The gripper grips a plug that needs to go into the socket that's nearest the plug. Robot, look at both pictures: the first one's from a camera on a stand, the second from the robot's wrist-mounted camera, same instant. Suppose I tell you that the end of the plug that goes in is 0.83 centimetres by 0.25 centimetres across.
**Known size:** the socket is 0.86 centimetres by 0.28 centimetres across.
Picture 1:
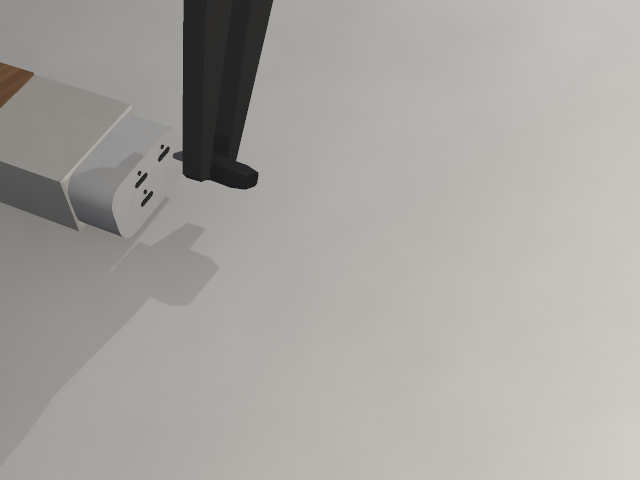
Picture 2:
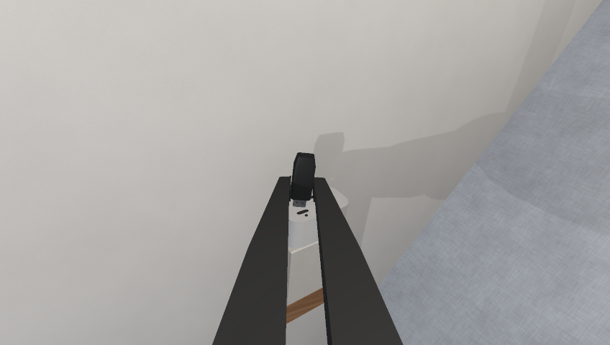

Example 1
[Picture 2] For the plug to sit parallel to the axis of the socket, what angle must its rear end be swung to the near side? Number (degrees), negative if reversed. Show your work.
If it were straight, the plug would be seen about 53° from end-on
It's seen about 55° from end-on
Its rear end leans 55 - 53 = 2° to the far side, so its tip points to the near side
Final answer: 2

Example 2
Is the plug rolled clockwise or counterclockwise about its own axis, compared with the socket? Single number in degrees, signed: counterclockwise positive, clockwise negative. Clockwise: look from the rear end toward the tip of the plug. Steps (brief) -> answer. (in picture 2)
Across its tip, its midline runs from (292, 205) to (305, 206)
Matched to the socket, that would run from (293, 207) to (304, 204)
So it's rolled about 32° clockwise
Final answer: -32

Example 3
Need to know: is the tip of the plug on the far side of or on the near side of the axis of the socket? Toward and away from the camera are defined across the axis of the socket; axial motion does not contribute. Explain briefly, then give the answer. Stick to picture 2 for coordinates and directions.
Picture 2: tip at (299, 206), socket at (302, 211)
Picture 1: tip at (178, 154), socket at (163, 154)
Let g be the gap along the axis, d the offset away from picture 2's camera, and s the offset to the right in picture 2
s ≈ -2.6 mm
In picture 2 it looks 3.5 mm out along the axis: 0.79 g + 0.61 d = 3.5
In picture 1 it looks -1.7 mm across the axis (down is positive): 0.97 d + 0.26 s = -1.7
Solving: g = 5.2 mm, d = -1.1 mm
Final answer: Near side
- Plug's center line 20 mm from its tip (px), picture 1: (218, 168)
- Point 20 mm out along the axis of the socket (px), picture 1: (204, 167)
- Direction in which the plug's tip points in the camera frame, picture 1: [-0.86, -0.32, 0.40]
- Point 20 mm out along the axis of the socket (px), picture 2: (305, 186)
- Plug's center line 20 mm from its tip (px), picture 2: (302, 179)
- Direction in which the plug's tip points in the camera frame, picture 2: [-0.12, 0.86, 0.49]
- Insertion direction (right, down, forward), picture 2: [-0.09, 0.86, 0.51]
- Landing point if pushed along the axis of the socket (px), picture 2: (298, 212)
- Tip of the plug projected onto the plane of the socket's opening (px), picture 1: (167, 150)
